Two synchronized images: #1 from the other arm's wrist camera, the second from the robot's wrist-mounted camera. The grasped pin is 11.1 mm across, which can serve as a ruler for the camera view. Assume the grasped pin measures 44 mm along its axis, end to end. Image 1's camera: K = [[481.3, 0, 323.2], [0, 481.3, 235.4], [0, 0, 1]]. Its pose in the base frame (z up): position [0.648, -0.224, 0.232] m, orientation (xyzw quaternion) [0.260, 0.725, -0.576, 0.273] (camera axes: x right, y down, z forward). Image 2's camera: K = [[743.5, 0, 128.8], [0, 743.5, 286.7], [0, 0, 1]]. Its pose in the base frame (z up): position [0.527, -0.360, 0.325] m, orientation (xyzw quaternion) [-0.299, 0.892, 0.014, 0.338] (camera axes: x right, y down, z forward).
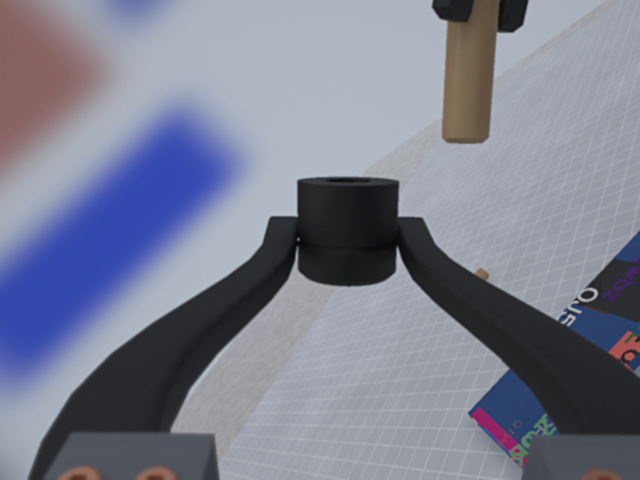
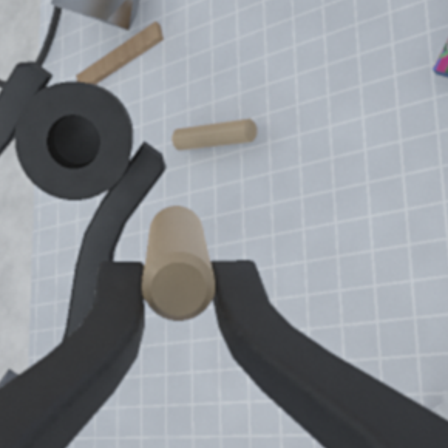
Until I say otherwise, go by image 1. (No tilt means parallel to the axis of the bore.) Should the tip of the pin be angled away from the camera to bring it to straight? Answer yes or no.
no
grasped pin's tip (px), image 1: (464, 142)
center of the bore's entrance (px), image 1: (347, 180)
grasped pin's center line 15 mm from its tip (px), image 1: (468, 77)
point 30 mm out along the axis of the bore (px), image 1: (349, 53)
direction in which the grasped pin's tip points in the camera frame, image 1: [0.01, 0.97, 0.24]
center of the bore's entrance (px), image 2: (73, 142)
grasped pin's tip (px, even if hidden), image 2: (176, 230)
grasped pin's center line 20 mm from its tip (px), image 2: (177, 253)
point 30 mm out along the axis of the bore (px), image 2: (57, 153)
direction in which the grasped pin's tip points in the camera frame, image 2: [0.05, -0.28, 0.96]
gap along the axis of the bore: 9.3 mm
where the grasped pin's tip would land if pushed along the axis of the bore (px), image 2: (174, 223)
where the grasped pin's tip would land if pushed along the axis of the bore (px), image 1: (462, 181)
